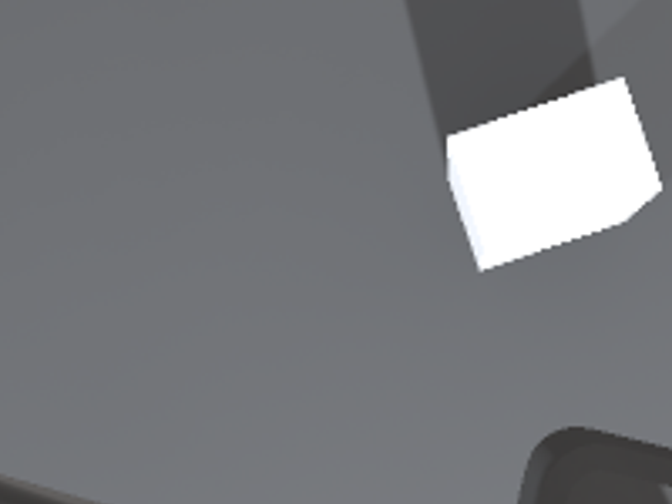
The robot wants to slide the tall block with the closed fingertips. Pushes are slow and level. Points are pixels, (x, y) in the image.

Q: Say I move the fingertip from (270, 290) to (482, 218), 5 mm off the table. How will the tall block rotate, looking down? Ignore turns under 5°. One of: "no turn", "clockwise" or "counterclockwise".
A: no turn
